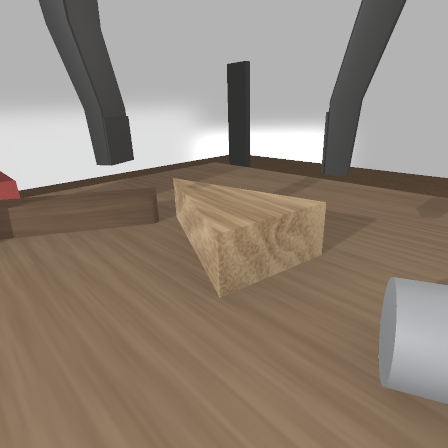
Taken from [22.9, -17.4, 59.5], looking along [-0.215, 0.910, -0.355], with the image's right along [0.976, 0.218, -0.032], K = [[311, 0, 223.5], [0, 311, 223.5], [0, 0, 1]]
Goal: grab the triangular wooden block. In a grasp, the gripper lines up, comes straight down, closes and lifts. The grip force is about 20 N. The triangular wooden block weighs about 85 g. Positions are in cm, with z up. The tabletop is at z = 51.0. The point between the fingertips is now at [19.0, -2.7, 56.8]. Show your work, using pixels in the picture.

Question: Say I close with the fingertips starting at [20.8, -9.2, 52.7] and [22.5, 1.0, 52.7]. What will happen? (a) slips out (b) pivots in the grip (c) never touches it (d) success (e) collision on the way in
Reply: Open fingertips: [221, 325] and [286, 220]
Their height above the table: 1.7 cm
Way in: a finger hits the triangular wooden block at [271, 195].
Answer: e
